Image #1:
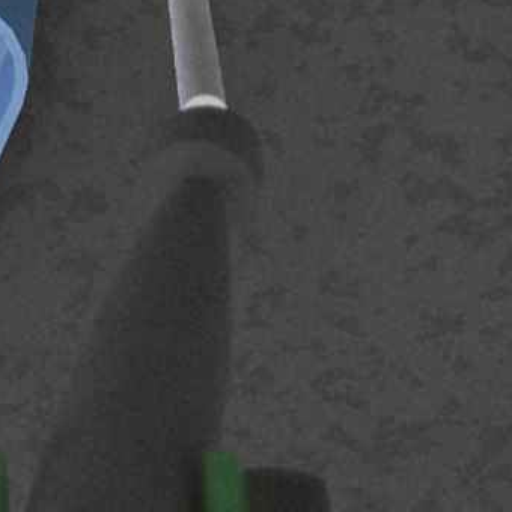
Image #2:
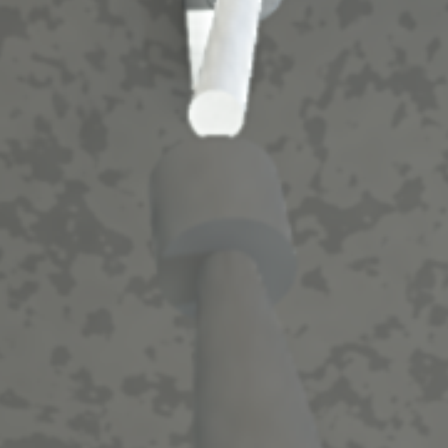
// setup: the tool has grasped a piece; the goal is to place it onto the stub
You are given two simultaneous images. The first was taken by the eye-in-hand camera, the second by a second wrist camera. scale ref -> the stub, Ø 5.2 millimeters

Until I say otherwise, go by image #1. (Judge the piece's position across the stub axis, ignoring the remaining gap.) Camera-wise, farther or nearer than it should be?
Nearer
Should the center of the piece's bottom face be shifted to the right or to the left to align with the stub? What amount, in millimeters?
right, 0.3 mm
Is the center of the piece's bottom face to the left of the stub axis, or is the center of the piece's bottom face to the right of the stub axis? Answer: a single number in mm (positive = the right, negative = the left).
-0.3
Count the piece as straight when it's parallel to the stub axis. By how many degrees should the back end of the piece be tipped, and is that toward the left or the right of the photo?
7°, toward the right.
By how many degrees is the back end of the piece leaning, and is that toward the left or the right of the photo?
7°, toward the left.
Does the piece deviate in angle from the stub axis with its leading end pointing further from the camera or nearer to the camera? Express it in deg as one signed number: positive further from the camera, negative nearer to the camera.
14
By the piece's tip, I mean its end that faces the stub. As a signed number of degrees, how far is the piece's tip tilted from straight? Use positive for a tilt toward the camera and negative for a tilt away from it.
-14°
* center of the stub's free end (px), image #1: [204, 115]
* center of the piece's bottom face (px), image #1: [207, 158]
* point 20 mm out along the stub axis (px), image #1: [219, 222]
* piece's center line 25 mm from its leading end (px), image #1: [181, 261]
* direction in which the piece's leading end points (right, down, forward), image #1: [0.17, -0.26, 0.95]
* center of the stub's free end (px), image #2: [216, 115]
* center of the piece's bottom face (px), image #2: [213, 185]
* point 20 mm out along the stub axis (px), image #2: [197, 211]
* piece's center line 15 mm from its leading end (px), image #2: [232, 302]
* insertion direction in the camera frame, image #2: [0.00, -0.53, 0.85]
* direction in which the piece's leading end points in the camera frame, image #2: [-0.17, -0.70, 0.70]
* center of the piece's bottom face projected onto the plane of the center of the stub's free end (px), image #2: [223, 133]
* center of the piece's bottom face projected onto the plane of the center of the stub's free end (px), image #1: [199, 101]
